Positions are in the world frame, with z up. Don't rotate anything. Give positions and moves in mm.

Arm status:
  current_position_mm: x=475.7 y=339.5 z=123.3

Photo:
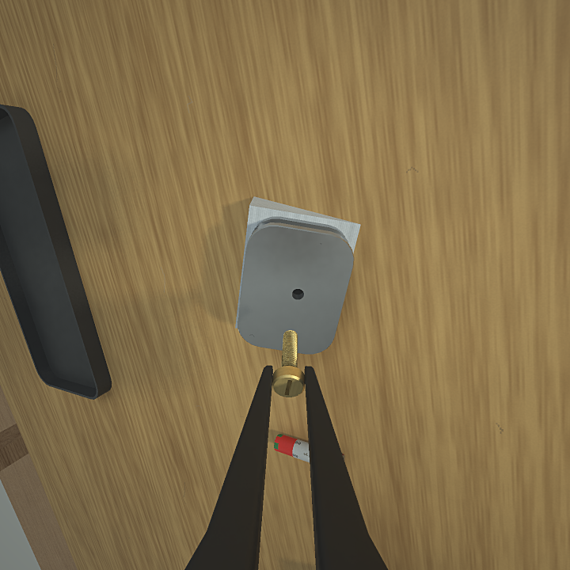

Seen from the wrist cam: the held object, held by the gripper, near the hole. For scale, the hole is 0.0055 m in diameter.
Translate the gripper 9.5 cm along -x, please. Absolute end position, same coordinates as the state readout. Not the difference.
x=380.7 y=339.5 z=123.3
